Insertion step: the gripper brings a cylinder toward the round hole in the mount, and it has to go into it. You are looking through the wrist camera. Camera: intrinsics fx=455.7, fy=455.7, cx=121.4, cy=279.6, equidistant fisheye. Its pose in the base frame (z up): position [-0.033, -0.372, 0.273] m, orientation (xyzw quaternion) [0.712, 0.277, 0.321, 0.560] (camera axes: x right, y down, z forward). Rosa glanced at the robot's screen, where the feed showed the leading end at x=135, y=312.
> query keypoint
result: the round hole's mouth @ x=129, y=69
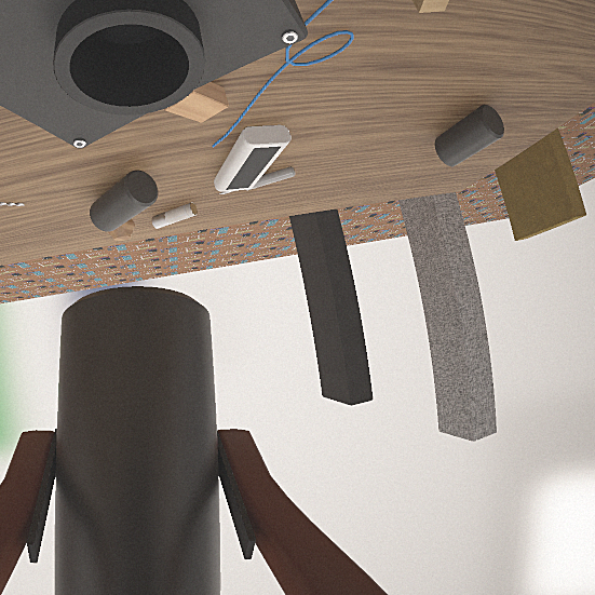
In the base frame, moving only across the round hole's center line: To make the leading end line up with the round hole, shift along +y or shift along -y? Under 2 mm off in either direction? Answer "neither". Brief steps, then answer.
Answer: Move right ≈ 0.0 mm, along [0.62, 0.78, 0.13]
Move farther from the camera ≈ -5.6 mm, along [0.76, -0.63, 0.16]
y: 0.0 × 0.78 + -5.6 × -0.63 = 3.5 mm
Final answer: +y

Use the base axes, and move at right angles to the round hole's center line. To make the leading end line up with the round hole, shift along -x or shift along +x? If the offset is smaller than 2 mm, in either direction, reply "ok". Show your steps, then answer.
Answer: Move right ≈ 0.0 mm, along [0.62, 0.78, 0.13]
Move farther from the camera ≈ -5.6 mm, along [0.76, -0.63, 0.16]
x: 0.0 × 0.62 + -5.6 × 0.76 = -4.3 mm
Final answer: -x

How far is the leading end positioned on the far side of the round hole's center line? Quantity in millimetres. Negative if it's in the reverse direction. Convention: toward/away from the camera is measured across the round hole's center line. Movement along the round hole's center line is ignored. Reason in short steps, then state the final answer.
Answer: Leading end at x=135, y=312, round hole at x=129, y=69
Gap along the axis ≈ 66.1 mm
Pushed straight in, it lands at x=129, y=82
Its miss has a component of 13.6 px farther from the camera
Scale that way ≈ 2.45 px/mm
Offset = 13.6 / 2.45 = 5.6 mm
Final answer: 5.6

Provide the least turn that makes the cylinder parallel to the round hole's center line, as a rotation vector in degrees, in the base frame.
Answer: [4, 5, 1]

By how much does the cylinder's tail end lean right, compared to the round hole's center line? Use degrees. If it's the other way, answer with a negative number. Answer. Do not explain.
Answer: 0

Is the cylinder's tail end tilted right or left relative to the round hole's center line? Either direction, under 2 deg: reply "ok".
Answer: ok

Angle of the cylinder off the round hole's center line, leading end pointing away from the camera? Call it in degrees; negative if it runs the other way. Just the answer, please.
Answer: 7

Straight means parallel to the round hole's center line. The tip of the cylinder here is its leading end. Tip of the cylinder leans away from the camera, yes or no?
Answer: Yes
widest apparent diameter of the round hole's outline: 119 px
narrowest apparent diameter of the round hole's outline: 82 px
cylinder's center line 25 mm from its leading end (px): x=136, y=428
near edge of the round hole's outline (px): x=128, y=24
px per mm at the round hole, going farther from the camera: 2.5
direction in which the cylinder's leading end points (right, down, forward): [0.00, -0.90, 0.43]
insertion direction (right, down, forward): [-0.01, -0.95, 0.32]
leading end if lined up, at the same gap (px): x=135, y=306
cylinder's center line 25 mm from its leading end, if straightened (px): x=137, y=429
